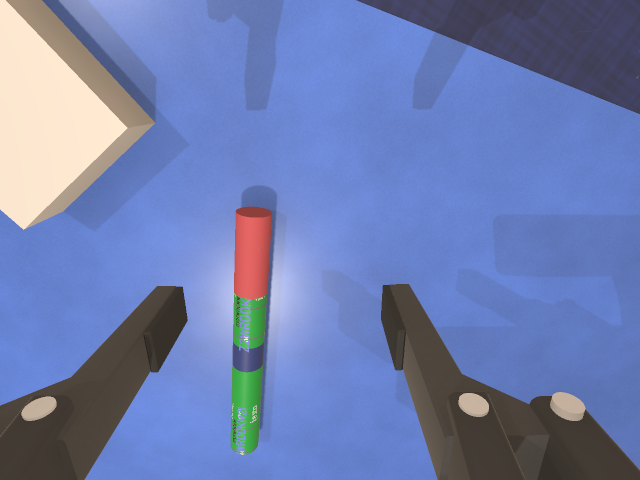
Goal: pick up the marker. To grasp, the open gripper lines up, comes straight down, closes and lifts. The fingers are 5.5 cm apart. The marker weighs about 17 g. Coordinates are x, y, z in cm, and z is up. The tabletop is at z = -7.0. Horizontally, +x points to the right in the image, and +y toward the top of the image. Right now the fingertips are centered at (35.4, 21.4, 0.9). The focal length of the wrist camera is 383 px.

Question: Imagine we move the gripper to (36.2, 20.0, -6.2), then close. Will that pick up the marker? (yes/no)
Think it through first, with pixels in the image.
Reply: Open fingertips: (256, 252) and (373, 251)
Their height above the table: 0.8 cm
Way in: a finger hits the marker at (250, 248).
Answer: no

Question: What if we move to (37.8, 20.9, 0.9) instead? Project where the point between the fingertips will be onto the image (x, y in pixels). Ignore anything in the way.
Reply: (369, 318)

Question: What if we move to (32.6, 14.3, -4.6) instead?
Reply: (240, 374)
